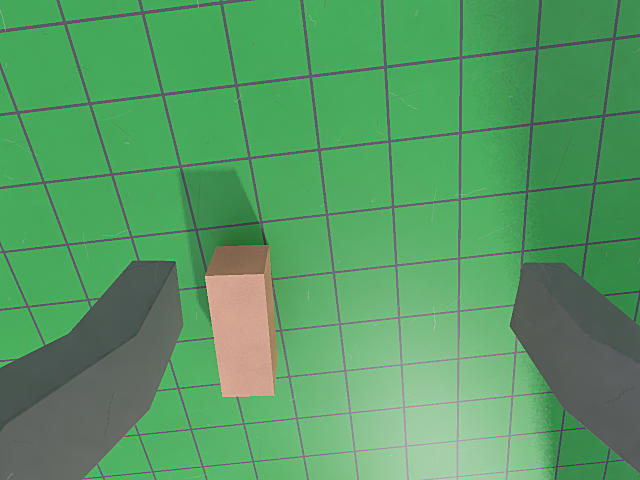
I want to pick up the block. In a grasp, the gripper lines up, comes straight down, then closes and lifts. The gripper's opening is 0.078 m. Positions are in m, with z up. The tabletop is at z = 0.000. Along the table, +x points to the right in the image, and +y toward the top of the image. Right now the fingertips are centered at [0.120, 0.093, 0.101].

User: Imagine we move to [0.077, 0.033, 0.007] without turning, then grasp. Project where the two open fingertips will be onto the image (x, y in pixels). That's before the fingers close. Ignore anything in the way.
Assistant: [151, 299] and [322, 300]

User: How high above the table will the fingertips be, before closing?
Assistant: 0.007 m

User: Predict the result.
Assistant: It's held firmly, and lifts cleanly.

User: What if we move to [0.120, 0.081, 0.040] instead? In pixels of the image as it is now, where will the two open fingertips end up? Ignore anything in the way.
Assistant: [225, 233] and [444, 234]

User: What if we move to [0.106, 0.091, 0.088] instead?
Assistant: [135, 272] and [438, 274]

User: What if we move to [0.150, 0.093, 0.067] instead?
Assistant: [310, 233] and [571, 235]
